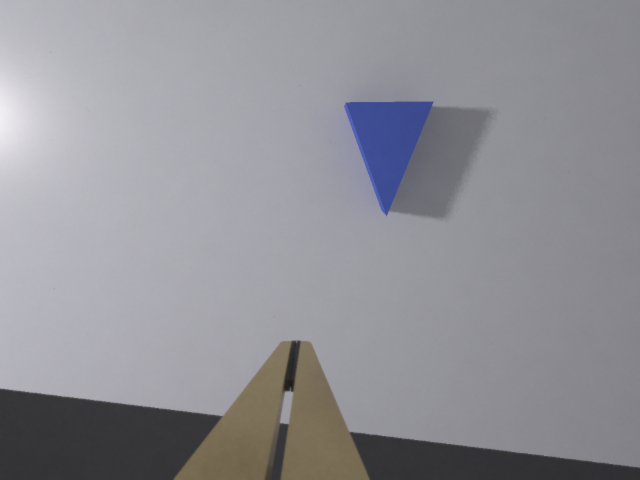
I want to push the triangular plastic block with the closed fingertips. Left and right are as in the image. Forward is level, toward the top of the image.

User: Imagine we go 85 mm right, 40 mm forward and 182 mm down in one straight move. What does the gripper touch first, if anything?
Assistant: Nothing
